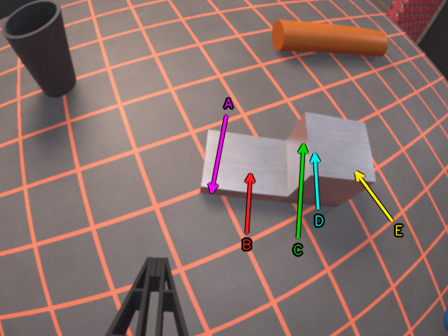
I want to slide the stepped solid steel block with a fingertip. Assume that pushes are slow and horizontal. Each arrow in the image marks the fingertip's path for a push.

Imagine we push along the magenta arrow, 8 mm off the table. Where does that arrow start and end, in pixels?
From (226, 116) to (211, 191)

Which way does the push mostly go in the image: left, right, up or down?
down

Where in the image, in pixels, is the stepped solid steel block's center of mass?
(305, 164)

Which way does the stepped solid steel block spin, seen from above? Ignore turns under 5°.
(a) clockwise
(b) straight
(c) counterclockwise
c
